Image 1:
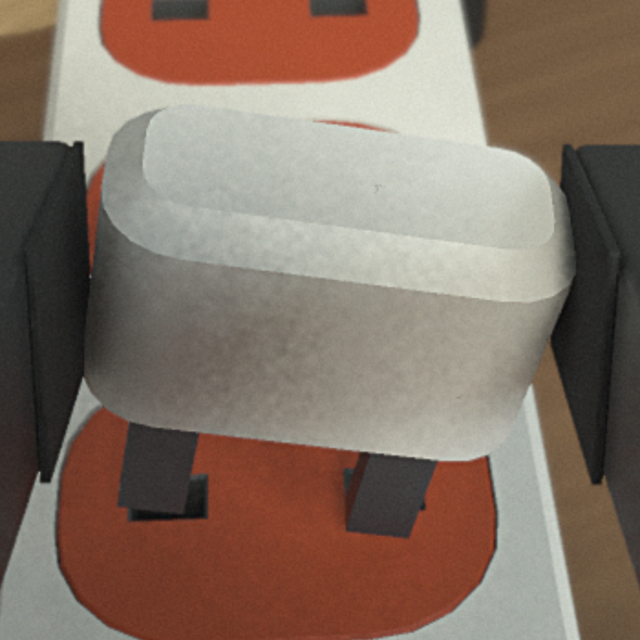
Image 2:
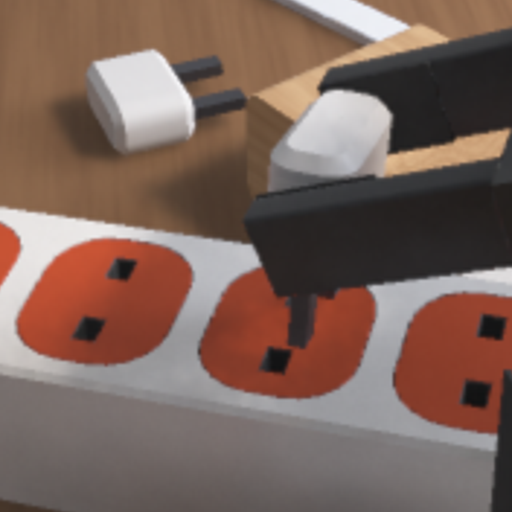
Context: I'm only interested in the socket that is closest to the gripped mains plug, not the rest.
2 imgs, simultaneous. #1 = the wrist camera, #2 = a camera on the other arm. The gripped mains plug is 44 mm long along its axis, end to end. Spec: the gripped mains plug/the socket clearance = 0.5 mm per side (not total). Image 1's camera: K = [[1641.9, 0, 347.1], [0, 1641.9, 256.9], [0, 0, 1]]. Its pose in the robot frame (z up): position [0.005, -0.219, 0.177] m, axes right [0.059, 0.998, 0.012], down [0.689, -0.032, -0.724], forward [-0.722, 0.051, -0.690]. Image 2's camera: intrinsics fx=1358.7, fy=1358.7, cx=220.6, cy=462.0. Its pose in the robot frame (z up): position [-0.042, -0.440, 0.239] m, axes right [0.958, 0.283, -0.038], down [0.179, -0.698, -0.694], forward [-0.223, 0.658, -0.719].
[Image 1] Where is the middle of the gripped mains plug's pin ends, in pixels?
[264, 509]
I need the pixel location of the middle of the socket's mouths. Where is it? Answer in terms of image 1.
[276, 493]
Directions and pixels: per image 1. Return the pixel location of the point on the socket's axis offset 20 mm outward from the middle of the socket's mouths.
[272, 359]
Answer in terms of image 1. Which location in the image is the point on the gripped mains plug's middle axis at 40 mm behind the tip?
[341, 215]
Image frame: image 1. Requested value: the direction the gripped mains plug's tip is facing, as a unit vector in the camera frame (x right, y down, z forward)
[-0.19, 0.69, 0.70]
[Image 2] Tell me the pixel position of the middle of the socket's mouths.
[288, 327]
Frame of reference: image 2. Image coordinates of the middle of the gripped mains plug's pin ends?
[314, 316]
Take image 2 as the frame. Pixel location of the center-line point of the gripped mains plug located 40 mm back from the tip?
[332, 142]
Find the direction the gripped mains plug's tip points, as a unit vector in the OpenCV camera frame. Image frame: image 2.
[-0.05, 0.80, 0.60]
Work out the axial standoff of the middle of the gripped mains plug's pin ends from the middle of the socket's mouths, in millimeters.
5 mm
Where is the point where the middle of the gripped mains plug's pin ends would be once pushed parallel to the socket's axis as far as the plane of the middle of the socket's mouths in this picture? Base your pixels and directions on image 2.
[314, 335]
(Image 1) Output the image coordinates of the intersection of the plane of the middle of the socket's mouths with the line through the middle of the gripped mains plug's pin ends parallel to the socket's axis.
[265, 542]
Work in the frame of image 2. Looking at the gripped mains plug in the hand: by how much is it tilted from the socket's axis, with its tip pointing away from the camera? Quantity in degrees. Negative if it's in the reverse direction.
-9
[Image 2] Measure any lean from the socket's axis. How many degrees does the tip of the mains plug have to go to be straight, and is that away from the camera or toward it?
9°, away from the camera
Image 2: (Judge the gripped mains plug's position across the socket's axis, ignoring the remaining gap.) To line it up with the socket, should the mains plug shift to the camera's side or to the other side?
the other side
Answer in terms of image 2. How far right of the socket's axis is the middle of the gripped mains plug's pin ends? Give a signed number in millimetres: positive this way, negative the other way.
6
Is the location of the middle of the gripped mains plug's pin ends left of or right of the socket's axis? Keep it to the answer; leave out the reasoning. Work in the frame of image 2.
Right
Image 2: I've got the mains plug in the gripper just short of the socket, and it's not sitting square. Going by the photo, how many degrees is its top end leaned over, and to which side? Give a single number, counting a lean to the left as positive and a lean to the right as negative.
-4°
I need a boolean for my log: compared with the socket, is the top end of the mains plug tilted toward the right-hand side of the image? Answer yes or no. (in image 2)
yes
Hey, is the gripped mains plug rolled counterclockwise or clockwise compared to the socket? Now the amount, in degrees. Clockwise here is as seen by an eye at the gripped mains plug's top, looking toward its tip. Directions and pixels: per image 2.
Clockwise, 3°
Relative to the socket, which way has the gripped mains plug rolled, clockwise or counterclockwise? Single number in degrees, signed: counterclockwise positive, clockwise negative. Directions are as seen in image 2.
-3
